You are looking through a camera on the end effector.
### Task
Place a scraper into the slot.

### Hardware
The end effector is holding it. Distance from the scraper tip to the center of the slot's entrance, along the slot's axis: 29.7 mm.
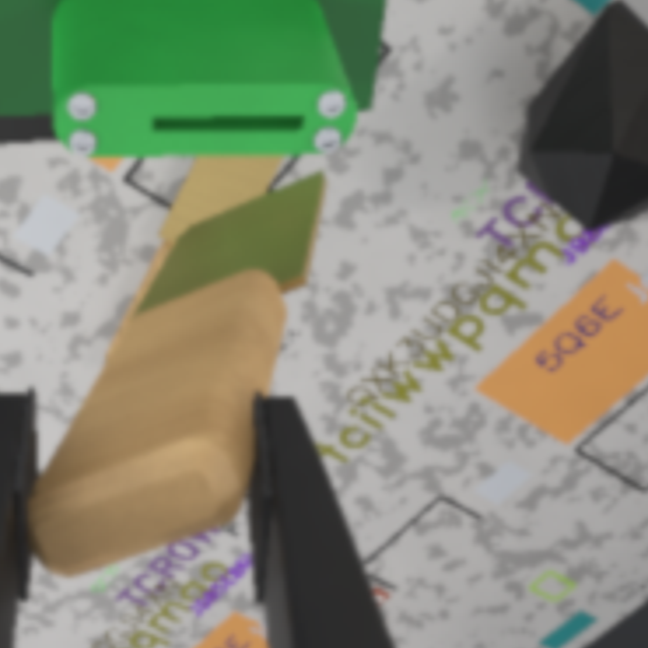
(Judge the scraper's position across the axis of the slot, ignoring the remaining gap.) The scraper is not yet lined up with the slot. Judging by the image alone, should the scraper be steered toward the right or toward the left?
Toward the left
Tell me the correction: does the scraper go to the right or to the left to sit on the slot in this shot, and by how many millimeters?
To the left, 2.0 millimeters
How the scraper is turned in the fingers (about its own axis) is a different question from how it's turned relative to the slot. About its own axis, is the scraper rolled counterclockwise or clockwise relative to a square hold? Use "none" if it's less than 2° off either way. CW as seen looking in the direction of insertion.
counterclockwise
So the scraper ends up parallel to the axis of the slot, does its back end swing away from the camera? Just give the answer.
yes
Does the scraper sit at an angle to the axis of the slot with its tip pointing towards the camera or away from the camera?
away
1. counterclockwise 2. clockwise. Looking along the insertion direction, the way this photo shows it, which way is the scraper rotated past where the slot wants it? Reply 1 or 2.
1
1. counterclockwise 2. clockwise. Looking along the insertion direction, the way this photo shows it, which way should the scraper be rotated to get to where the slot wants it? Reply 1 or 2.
2
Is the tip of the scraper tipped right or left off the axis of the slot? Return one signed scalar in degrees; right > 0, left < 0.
8.1
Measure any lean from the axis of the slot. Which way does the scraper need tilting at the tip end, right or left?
Left
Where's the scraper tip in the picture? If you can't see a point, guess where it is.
[255, 199]
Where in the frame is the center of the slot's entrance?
[228, 123]
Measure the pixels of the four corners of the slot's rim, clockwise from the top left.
[152, 117], [304, 115], [302, 130], [152, 132]
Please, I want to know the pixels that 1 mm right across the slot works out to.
5.2
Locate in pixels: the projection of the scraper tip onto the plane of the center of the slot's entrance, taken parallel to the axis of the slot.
[237, 118]
